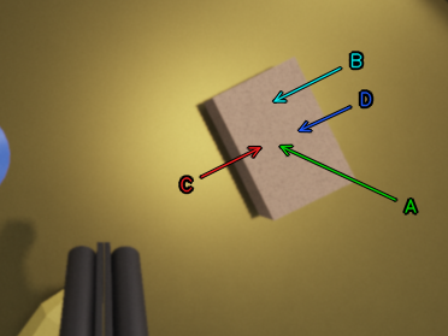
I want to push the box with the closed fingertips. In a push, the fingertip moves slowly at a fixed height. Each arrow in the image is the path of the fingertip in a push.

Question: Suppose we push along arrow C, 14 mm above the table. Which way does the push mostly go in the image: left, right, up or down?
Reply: right

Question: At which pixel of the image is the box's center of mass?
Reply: (276, 140)

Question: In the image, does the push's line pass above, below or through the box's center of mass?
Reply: Through it

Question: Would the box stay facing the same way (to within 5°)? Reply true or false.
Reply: true
